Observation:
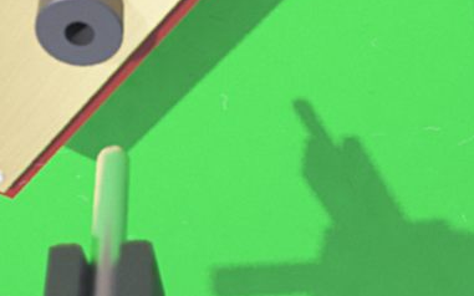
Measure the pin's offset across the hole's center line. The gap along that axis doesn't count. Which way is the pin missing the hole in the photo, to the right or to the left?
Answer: It's missing it to the right.
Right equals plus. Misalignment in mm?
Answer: 7 mm
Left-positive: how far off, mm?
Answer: -7 mm
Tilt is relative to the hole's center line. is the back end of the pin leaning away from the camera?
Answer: yes
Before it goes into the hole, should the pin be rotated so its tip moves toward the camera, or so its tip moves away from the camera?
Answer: It should be rotated so its tip moves away from the camera.
